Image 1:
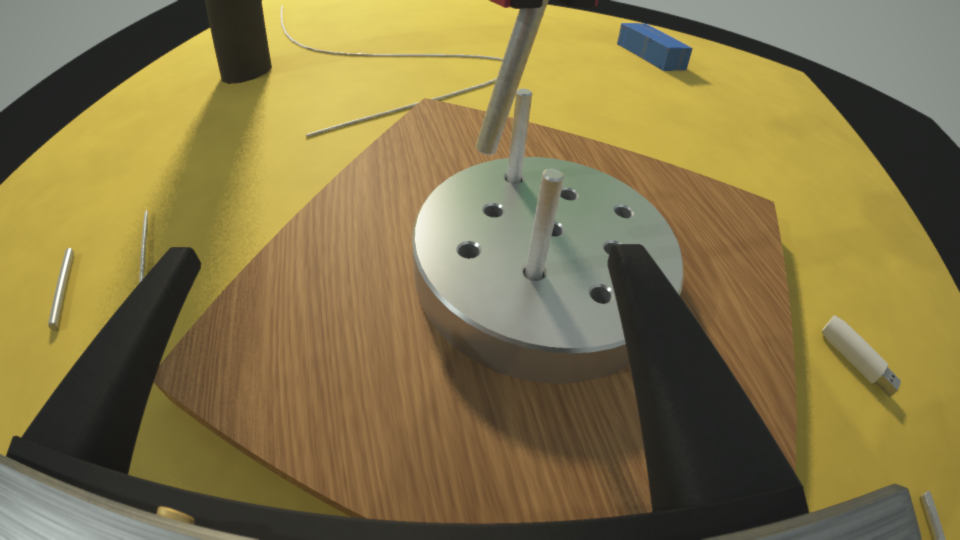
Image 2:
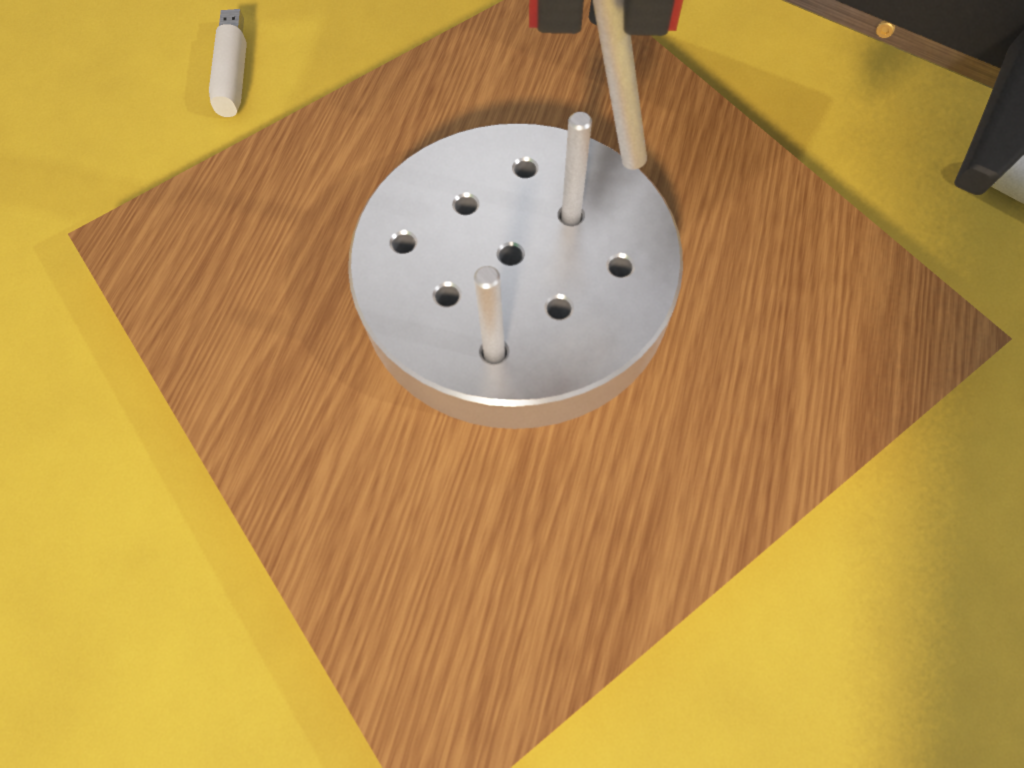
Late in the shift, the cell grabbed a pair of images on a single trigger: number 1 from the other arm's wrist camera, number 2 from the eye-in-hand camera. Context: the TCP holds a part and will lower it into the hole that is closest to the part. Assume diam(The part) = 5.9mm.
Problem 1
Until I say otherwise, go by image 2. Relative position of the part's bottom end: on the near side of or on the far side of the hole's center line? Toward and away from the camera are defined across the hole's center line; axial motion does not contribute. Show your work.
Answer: Image 2: leading end at [634, 161], hole at [620, 265]
Image 1: leading end at [485, 150], hole at [468, 249]
Let g be the gap along the axis, d the offset away from image 2's camera, and s the offset to the right in image 2
s ≈ -2.2 mm
In image 2 it looks 24.8 mm out along the axis: 0.56 g + 0.83 d + 0.01 s = 24.8
In image 1 it looks 27.3 mm out along the axis: 0.71 g - 0.67 d - 0.22 s = 27.3
Solving: g = 40.3 mm, d = 2.7 mm
Answer: Far side

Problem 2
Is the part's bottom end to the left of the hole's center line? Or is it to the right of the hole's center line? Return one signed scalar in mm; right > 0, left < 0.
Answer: -2.2

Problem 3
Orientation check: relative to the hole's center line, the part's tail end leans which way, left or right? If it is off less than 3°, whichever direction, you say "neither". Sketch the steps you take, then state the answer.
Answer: Leading end at [634, 161]
30 mm back along its center line: [618, 59]
If it were straight, that would be at [656, 56]
The difference has a component of 36.6 px left
At about 4.99 px/mm, that's 36.6 / 4.99 = 7.3 mm
Its tail end leans asin(7.3 / 30) = 14° that way, so its leading end points right
Answer: Left
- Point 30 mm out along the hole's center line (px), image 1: [472, 176]
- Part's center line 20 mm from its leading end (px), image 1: [507, 84]
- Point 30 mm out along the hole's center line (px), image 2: [635, 199]
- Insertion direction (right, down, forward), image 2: [0.02, 0.40, 0.92]
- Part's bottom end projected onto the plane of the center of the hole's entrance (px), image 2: [615, 256]
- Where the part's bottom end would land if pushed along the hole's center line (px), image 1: [477, 254]
